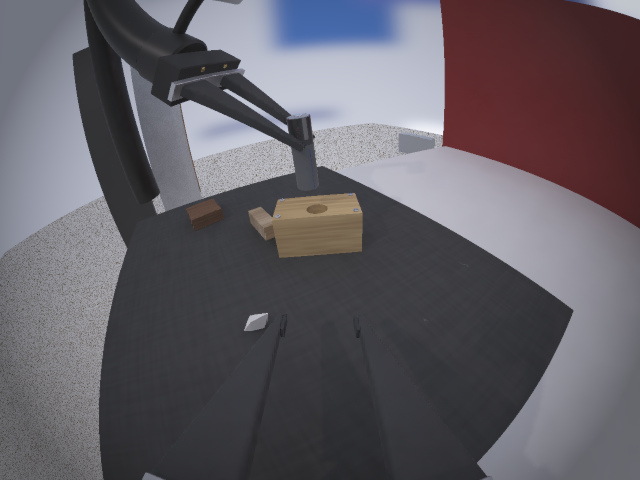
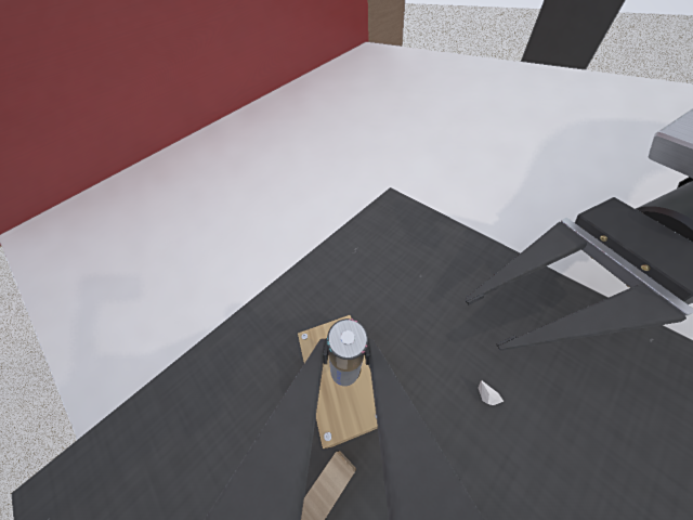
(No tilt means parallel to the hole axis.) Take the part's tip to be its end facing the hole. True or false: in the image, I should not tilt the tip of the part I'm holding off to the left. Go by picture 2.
True
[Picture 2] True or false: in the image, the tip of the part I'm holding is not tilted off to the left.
False
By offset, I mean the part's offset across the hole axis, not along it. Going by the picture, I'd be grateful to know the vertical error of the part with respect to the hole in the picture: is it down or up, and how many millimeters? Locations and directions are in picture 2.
Down, 6.8 mm
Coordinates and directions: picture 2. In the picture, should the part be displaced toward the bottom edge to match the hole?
No
